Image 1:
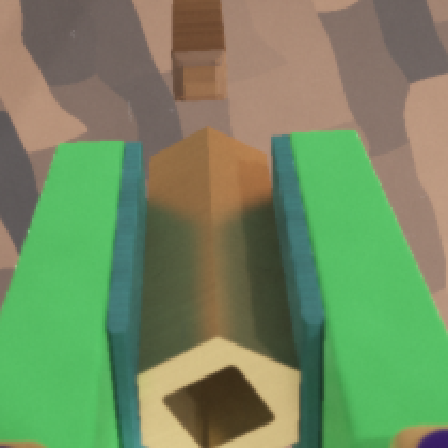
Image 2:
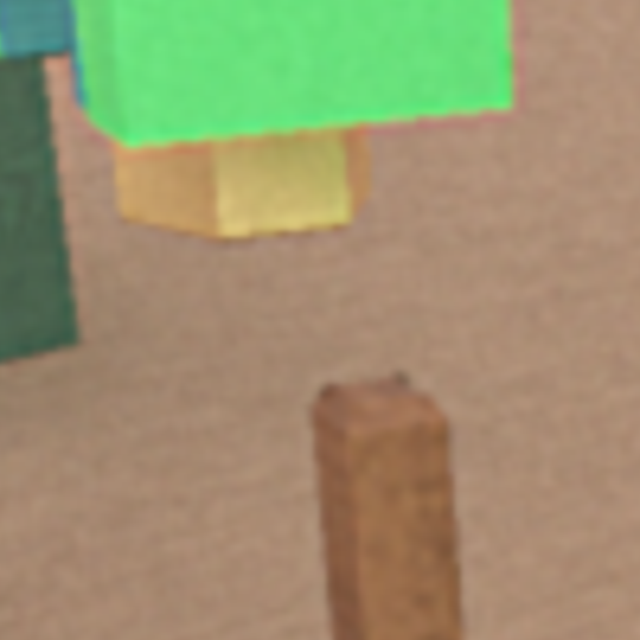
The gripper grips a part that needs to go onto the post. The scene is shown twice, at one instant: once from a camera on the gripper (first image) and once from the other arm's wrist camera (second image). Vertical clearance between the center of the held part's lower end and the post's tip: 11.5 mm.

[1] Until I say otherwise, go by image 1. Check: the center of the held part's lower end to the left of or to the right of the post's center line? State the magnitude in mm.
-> right, 0.5 mm
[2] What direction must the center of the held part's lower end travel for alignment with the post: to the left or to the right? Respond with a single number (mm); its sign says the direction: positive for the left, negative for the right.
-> 0.5
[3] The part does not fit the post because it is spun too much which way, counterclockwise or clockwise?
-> counterclockwise
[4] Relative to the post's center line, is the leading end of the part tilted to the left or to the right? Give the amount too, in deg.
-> 0°
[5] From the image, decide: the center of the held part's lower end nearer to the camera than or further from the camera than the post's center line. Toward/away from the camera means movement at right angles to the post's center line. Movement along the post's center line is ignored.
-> further
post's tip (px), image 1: [199, 81]
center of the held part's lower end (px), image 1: [208, 182]
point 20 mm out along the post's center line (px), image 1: [203, 169]
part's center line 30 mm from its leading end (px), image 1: [217, 374]
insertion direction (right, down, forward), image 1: [0.00, -0.46, 0.89]
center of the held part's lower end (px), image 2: [249, 209]
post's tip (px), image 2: [377, 389]
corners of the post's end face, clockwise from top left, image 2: [318, 383], [402, 371], [436, 395], [351, 408]
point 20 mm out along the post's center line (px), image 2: [349, 40]
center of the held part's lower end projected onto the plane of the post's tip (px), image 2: [269, 408]
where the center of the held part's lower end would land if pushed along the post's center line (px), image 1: [206, 132]
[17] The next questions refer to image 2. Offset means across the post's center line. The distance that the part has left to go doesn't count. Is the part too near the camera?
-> Yes
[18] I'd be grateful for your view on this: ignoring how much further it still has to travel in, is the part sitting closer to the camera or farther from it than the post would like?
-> closer
